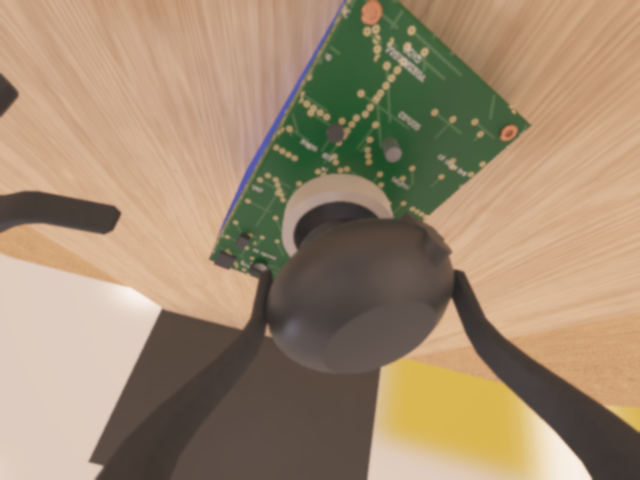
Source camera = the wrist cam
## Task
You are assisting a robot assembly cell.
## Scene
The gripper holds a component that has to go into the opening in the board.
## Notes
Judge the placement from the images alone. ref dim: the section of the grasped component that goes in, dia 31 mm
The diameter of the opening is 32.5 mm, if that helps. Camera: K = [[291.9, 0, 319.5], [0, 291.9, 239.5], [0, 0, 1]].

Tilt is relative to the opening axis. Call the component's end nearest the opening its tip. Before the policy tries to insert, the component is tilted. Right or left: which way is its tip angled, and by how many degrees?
Left, 16 degrees
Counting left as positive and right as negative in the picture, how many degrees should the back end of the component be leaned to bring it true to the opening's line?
16°
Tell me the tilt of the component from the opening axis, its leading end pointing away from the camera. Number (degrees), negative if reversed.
1
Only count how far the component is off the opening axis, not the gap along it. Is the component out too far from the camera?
Yes
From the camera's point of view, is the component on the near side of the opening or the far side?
The far side.
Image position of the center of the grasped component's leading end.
[337, 250]
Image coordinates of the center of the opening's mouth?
[338, 238]
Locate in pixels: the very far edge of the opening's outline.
[339, 267]
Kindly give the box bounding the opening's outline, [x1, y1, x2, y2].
[295, 203, 381, 267]
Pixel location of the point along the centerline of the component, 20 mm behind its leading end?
[357, 292]
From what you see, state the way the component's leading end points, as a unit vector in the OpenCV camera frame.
[-0.27, -0.62, 0.74]
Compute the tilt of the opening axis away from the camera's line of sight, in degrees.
43
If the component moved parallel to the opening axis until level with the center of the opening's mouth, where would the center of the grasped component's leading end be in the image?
[337, 240]
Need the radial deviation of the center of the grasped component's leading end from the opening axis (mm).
1.0
